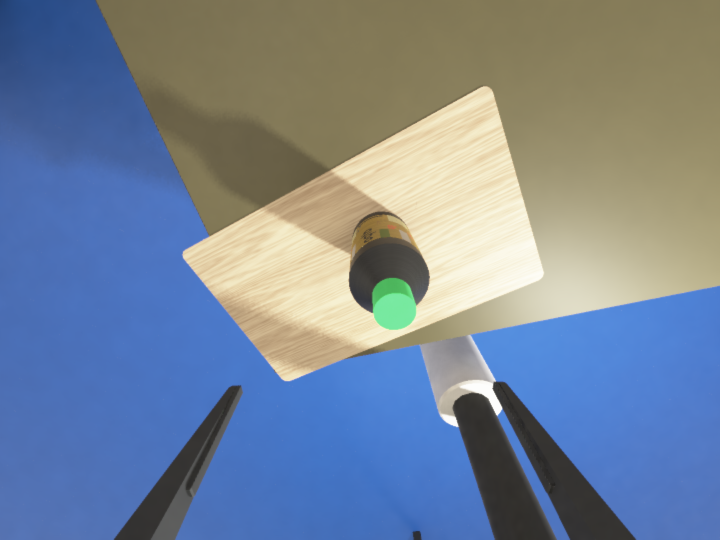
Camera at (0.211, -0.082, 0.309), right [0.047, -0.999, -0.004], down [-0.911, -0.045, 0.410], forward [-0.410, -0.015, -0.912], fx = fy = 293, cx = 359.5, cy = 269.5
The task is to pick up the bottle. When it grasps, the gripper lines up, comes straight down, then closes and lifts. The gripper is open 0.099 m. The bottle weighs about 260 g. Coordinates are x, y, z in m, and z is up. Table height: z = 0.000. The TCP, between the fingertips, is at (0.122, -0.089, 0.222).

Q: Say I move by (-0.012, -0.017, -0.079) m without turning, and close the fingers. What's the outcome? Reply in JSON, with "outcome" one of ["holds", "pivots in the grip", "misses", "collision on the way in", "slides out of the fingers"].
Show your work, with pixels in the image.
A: Open fingertips: (314, 310) and (465, 307)
Their height above the table: 0.144 m
Way in: clear.
The fingers overlap it by 0.004 m from their tips.
Width at the pads: 0.027 m
Once gripped, the pads press on it head-on.
Weight: about 260 g
Center of mass: (385, 260), 0.000 m horizontally from the middle of where it's gripped
The pads can hold that.
Answer: {"outcome": "holds"}
